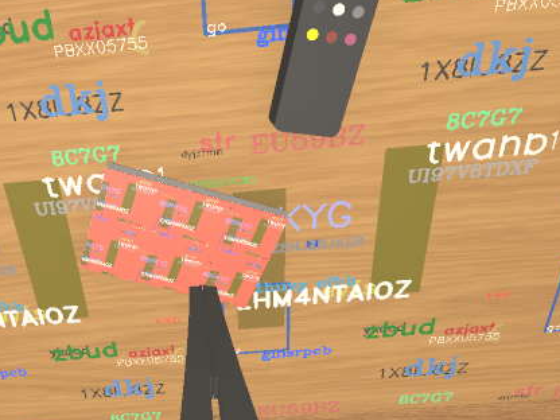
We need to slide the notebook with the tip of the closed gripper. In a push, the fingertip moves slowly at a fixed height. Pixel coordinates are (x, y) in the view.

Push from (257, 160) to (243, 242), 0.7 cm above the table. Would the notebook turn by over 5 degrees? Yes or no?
Yes
